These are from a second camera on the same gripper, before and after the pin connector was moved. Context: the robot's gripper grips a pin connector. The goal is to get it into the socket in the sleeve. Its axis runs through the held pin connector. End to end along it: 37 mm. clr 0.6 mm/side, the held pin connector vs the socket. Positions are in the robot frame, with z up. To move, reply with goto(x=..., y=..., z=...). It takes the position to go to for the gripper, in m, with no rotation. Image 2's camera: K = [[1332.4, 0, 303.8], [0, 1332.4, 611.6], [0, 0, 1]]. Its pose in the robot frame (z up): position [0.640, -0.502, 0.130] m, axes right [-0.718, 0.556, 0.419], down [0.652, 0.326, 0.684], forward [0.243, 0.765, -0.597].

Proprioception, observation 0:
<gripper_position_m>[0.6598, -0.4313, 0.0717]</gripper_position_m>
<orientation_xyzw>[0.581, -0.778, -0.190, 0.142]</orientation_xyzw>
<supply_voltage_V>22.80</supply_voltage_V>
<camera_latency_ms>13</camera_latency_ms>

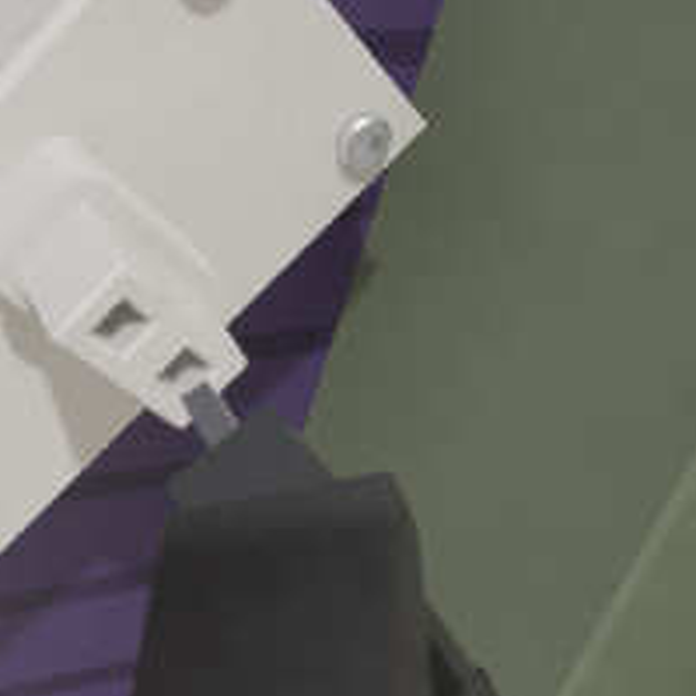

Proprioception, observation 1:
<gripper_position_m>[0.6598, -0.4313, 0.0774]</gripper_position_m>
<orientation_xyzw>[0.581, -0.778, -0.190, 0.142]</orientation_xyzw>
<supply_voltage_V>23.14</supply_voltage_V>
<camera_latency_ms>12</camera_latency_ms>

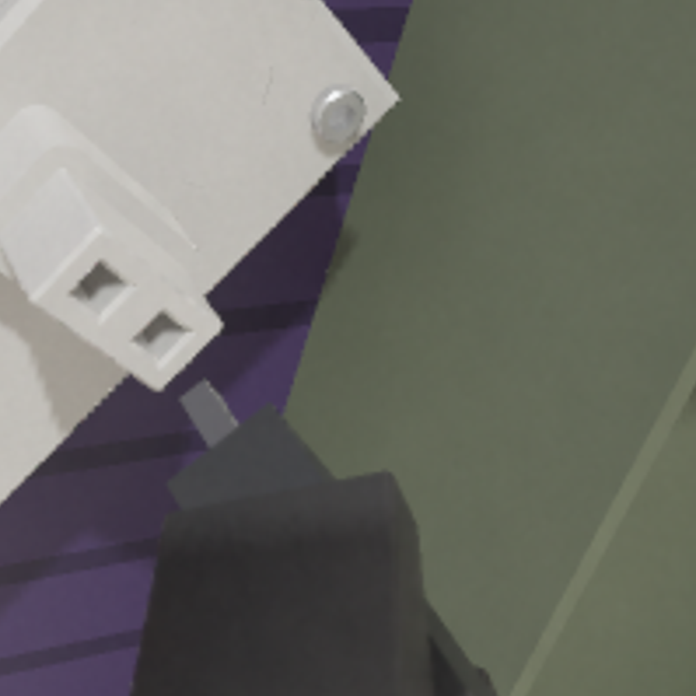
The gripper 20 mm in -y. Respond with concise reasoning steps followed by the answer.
Now at [0.6598, -0.4313, 0.0774]
Move by [0.0000, -0.0200, 0.0000]
x: 0.6598 + 0.0000 = 0.6598
y: -0.4313 - 0.0200 = -0.4513
z: 0.0774 + 0.0000 = 0.0774
Answer: goto(x=0.6598, y=-0.4513, z=0.0774)
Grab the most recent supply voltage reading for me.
23.14 V
